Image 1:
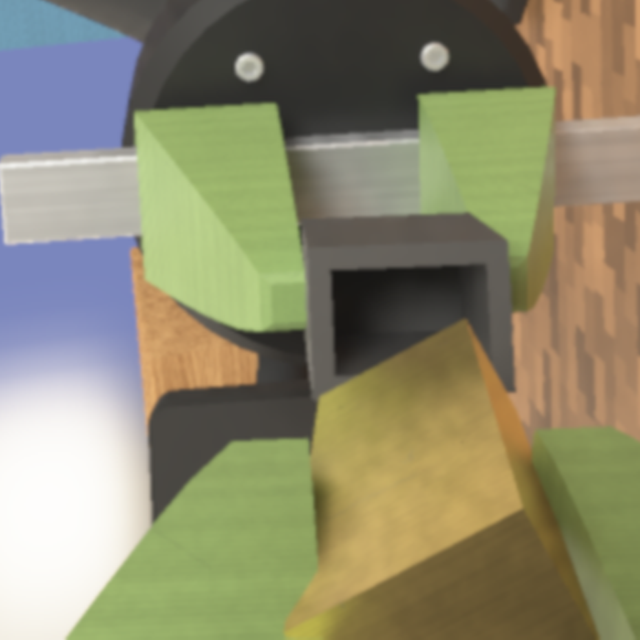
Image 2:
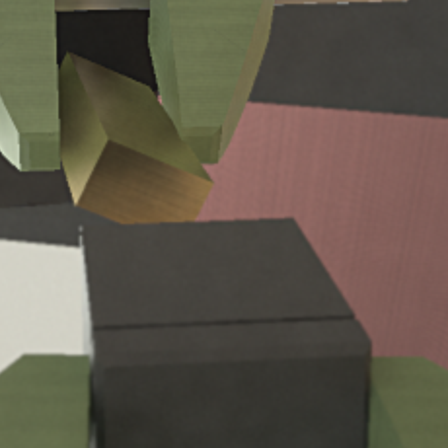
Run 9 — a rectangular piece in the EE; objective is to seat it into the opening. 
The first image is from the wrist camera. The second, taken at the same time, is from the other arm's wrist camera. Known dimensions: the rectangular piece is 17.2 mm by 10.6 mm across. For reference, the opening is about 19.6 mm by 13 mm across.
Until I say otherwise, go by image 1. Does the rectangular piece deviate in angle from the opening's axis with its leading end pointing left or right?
right
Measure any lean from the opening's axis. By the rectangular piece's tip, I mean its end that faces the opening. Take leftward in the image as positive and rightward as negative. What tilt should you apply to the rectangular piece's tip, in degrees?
5°
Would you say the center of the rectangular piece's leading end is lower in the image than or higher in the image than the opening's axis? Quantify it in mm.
lower, 3 mm
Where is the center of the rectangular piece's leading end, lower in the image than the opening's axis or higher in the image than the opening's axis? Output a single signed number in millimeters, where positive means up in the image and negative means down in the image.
-3
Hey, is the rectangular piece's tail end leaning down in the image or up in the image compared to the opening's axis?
down
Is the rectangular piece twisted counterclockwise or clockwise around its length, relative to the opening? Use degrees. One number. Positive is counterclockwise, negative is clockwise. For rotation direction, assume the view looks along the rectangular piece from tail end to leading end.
+27
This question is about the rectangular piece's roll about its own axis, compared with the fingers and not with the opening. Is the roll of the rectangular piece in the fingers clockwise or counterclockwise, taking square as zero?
counterclockwise
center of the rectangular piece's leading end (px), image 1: (417, 403)
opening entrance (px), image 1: (411, 319)
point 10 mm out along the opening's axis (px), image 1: (421, 338)
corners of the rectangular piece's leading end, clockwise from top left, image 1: (319, 396), (465, 318), (517, 411), (370, 489)
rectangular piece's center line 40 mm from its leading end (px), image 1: (439, 602)
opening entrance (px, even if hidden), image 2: (187, 295)
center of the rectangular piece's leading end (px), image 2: (145, 194)
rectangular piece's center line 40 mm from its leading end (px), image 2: (101, 104)
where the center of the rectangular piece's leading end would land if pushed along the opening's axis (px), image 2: (167, 271)
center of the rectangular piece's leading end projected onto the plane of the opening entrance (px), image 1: (392, 346)
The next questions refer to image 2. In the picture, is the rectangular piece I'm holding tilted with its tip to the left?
No
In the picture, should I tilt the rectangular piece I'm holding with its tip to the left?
Yes
